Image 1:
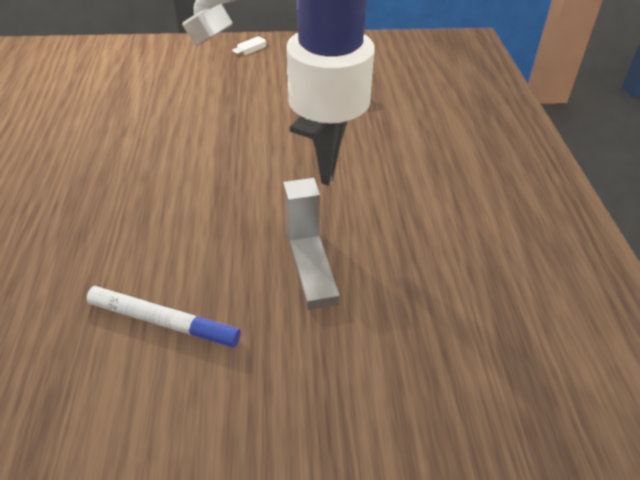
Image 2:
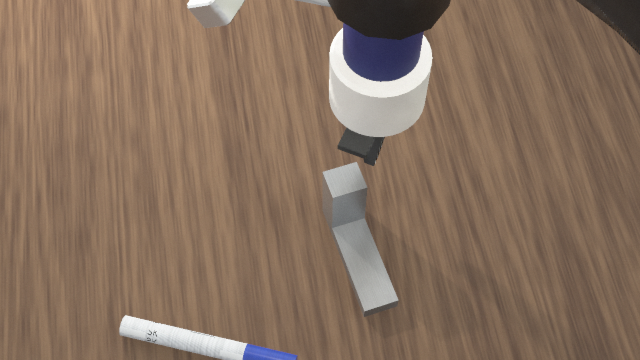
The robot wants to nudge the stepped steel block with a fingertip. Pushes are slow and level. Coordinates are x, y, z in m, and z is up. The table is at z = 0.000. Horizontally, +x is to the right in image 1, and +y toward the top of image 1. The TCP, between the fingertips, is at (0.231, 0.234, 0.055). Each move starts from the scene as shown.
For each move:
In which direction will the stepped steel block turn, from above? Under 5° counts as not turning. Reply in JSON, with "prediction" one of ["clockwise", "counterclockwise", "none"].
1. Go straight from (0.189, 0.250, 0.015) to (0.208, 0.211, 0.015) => {"prediction": "none"}
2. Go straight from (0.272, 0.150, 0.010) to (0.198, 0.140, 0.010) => {"prediction": "clockwise"}
